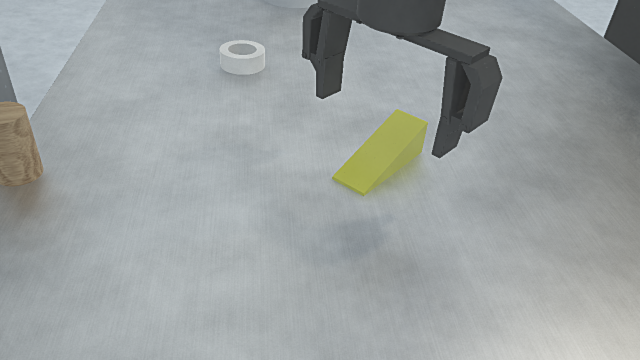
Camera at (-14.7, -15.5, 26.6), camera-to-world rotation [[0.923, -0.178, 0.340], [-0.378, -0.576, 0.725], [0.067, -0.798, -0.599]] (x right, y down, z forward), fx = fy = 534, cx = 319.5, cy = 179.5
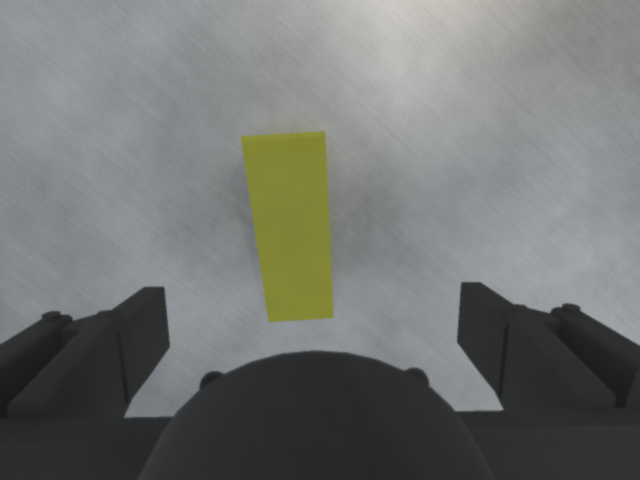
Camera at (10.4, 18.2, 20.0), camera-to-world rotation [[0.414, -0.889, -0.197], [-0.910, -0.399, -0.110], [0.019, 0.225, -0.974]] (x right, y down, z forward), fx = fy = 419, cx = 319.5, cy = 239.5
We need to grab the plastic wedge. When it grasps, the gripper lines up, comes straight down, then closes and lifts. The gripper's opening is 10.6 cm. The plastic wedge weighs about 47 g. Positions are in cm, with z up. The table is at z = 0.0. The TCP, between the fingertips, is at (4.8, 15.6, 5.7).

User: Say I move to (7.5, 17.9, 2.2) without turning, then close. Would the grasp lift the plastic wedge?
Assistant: Yes.

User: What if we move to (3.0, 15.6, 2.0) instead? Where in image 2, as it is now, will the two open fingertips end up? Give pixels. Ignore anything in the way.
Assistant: (180, 319) and (412, 315)

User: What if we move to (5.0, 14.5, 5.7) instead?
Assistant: (197, 324) and (487, 319)

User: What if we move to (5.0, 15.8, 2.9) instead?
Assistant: (186, 285) and (434, 282)

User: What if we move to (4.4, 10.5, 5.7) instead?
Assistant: (292, 378) and (571, 373)

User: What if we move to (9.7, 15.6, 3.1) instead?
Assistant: (231, 186) and (494, 184)
